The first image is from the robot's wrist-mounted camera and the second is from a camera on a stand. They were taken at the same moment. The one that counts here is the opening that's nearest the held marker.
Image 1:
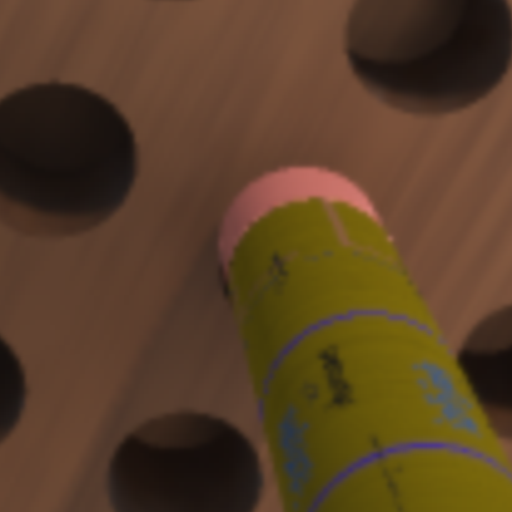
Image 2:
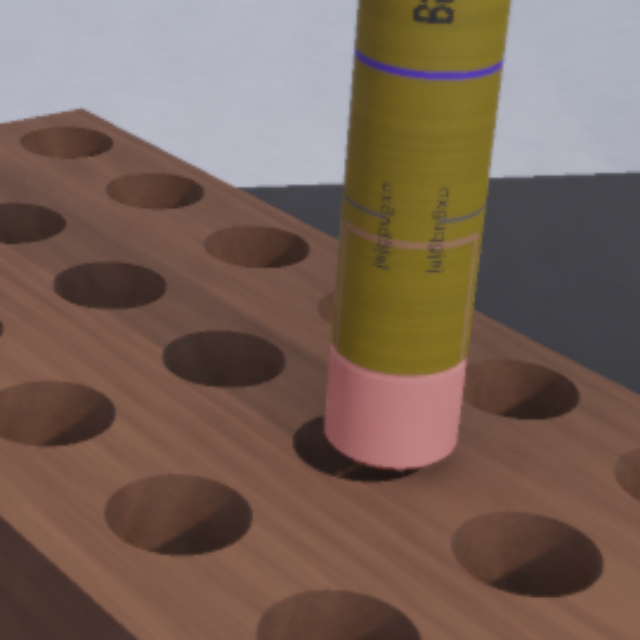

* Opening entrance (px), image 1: (301, 265)
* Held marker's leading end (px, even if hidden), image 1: (299, 239)
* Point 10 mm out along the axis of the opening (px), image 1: (308, 290)
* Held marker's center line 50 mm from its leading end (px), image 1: (357, 388)
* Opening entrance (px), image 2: (360, 445)
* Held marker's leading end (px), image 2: (389, 438)
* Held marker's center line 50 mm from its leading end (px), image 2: (424, 90)
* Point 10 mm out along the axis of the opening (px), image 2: (366, 382)
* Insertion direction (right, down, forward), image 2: [-0.05, 0.89, 0.44]
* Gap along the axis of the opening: 2.2 mm
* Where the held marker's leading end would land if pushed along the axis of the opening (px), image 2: (388, 451)
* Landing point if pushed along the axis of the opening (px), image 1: (297, 234)
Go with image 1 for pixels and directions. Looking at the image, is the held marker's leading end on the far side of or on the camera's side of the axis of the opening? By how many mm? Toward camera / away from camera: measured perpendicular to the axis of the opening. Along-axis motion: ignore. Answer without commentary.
Camera's side, 3.9 mm
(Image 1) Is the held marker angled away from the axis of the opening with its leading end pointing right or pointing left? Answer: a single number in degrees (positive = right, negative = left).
-1
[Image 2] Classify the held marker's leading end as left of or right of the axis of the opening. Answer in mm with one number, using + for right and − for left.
3.9
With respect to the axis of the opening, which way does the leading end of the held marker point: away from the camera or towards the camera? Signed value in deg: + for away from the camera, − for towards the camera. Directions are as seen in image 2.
1
